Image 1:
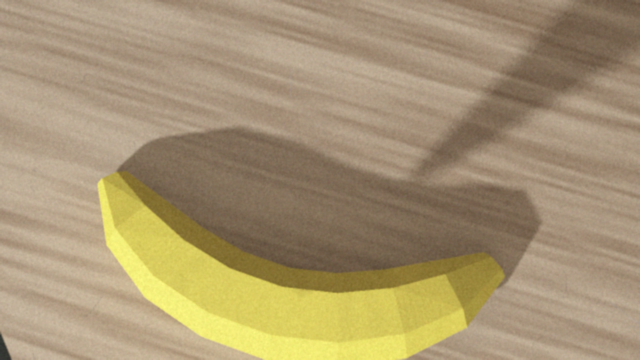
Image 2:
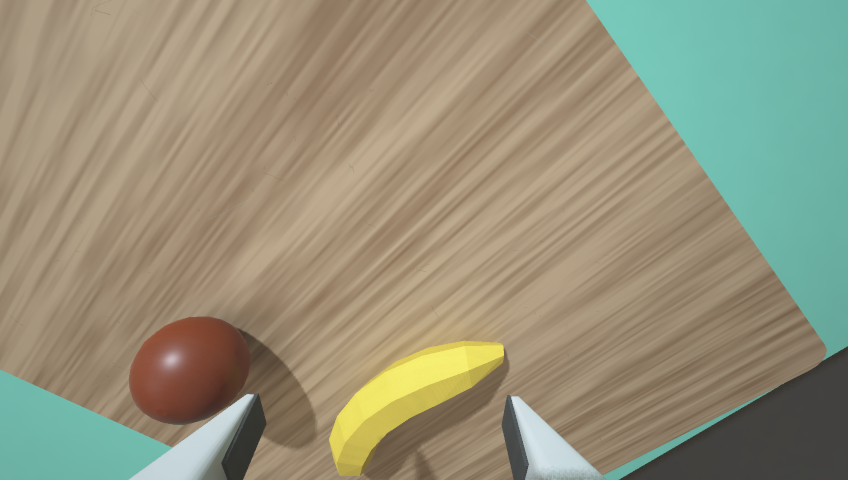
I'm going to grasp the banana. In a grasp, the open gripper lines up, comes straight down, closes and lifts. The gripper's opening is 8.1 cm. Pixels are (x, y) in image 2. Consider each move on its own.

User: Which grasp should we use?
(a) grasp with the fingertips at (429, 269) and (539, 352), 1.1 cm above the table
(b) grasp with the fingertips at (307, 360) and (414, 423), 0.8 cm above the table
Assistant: (b)
